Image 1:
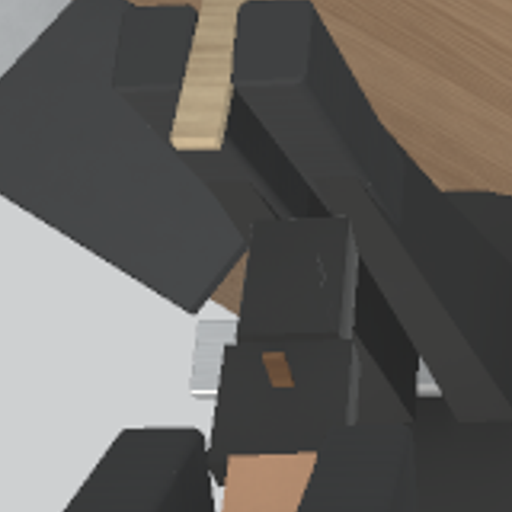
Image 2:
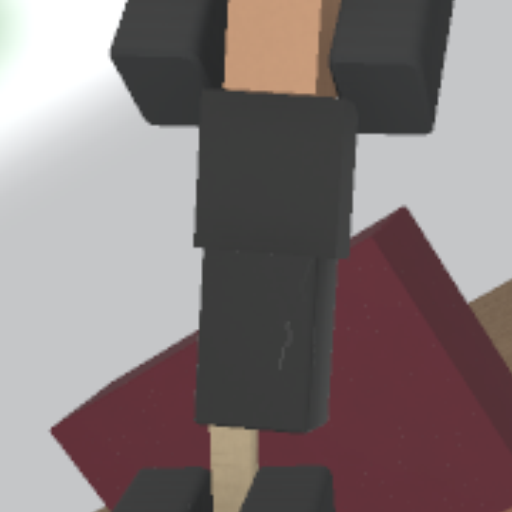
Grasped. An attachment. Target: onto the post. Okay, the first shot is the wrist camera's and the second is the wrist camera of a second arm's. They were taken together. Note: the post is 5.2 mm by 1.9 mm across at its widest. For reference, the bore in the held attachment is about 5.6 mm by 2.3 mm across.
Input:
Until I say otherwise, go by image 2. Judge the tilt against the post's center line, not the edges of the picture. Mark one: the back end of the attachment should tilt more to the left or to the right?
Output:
left
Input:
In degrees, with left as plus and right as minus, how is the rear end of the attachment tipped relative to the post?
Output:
-5°
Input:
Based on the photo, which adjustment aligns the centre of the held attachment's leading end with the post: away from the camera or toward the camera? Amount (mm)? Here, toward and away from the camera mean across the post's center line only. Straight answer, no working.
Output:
Away, 19 mm
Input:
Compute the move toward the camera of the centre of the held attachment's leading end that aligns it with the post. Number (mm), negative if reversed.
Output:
-19
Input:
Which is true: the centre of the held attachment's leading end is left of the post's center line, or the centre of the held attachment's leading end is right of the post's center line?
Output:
Right
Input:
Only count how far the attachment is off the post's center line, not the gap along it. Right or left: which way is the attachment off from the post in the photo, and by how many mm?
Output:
Right, 3 mm
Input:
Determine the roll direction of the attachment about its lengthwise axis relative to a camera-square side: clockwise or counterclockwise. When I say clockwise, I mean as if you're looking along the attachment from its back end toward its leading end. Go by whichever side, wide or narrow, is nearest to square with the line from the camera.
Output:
Clockwise
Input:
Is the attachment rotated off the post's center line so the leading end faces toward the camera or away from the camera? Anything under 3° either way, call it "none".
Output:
Toward
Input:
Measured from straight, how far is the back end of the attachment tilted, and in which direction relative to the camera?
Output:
4°, away from the camera
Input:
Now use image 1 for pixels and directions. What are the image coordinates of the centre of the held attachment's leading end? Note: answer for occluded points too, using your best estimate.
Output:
[306, 238]
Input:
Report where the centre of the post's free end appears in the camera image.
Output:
[195, 146]
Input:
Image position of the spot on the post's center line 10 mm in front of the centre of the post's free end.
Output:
[178, 221]
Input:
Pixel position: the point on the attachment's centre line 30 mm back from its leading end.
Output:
[282, 455]
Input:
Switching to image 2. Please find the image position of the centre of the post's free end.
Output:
[232, 395]
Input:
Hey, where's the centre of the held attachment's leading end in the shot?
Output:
[262, 424]
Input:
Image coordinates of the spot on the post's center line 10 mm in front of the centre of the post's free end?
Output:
[229, 309]
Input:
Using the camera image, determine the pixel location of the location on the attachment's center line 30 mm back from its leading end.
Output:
[280, 119]
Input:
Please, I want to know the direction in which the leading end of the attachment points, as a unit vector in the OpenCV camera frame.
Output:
[-0.08, 0.99, 0.09]
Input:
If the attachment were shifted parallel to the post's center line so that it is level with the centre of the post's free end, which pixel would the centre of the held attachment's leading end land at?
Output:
[262, 431]
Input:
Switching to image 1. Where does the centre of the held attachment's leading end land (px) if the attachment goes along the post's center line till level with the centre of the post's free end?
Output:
[307, 233]
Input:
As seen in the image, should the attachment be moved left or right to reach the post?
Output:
Left
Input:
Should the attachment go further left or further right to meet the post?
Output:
left
